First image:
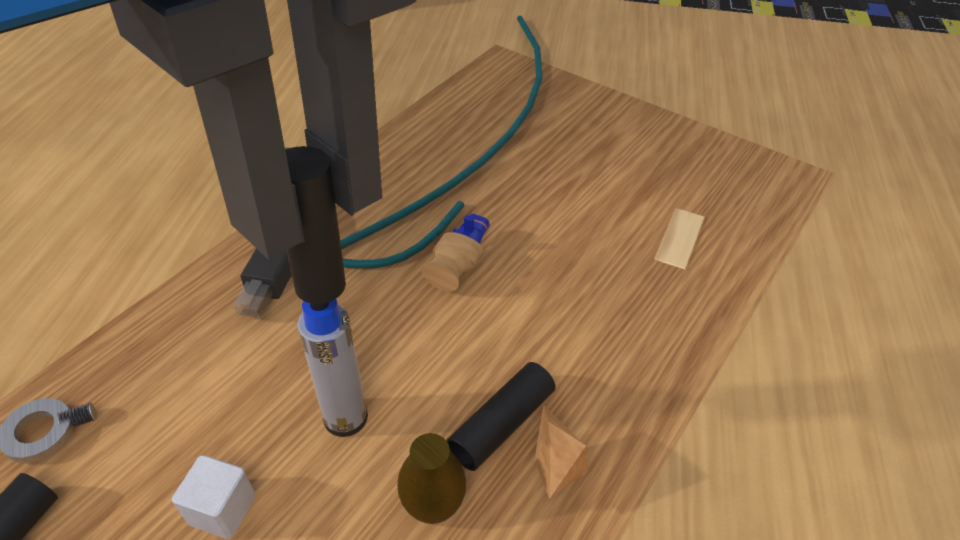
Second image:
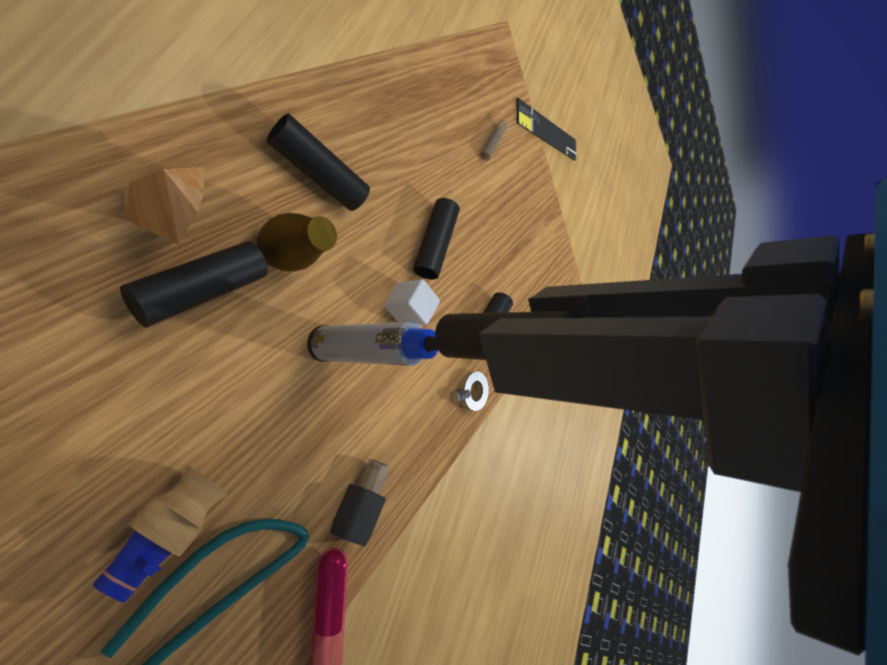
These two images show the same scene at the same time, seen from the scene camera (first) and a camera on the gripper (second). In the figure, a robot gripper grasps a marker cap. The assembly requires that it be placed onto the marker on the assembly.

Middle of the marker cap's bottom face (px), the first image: [320, 286]
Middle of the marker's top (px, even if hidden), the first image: [316, 291]
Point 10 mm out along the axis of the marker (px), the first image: [312, 271]
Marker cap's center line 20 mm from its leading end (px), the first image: [312, 240]
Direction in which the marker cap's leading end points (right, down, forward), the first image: [-0.04, 0.71, 0.70]
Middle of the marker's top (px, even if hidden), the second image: [440, 344]
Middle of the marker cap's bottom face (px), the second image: [449, 335]
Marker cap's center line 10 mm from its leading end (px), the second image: [470, 336]
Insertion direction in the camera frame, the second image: [-0.75, 0.01, 0.66]
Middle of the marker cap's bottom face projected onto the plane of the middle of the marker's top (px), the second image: [438, 335]
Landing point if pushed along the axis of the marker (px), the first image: [323, 297]

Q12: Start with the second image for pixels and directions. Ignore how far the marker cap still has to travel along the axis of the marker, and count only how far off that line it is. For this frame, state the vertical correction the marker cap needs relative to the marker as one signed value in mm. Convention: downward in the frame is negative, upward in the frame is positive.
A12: -3.1 mm

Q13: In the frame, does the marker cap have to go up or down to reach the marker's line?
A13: It has to go down in the frame.

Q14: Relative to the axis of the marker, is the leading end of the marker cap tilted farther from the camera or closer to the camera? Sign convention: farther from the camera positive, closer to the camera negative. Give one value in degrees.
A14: 2

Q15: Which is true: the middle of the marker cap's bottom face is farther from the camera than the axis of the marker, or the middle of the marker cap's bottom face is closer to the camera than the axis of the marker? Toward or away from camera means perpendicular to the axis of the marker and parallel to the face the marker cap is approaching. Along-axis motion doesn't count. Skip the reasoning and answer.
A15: Closer
